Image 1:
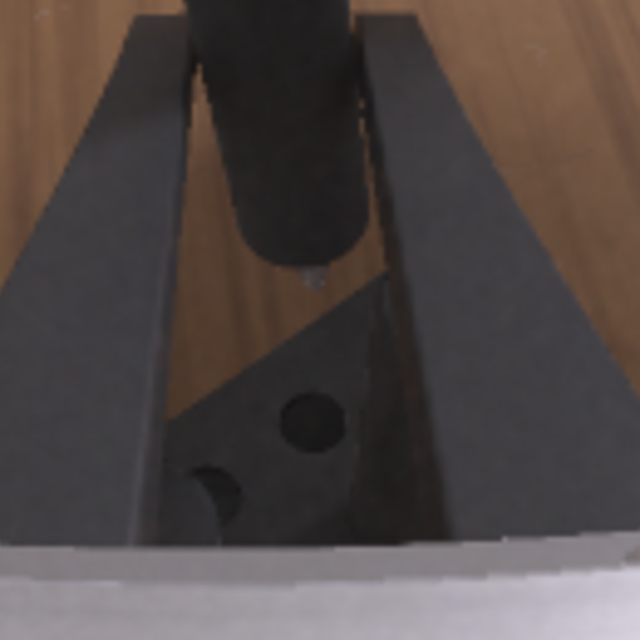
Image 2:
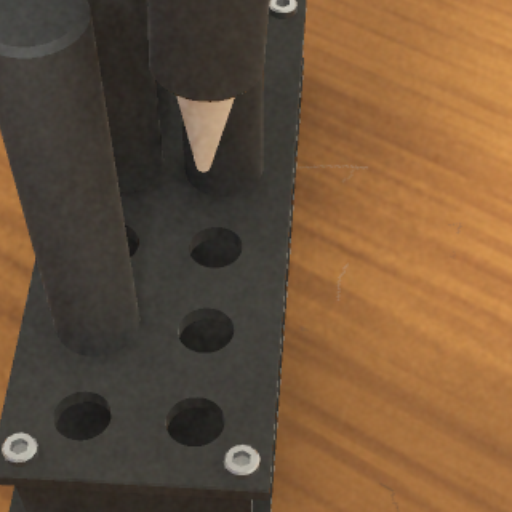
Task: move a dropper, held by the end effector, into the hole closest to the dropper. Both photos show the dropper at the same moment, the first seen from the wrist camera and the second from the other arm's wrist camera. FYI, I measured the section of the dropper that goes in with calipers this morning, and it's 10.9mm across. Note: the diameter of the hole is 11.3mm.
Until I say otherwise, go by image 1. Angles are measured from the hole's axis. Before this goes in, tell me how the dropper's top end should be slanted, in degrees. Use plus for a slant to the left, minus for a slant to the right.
-6°
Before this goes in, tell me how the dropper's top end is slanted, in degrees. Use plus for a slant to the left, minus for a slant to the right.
+6°
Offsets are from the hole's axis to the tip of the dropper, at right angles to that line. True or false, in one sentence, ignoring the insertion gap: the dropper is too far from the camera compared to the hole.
True, it is too far from the camera.
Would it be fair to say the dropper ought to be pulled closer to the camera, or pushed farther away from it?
pulled
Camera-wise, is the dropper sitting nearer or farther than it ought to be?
farther
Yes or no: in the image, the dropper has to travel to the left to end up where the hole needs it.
No
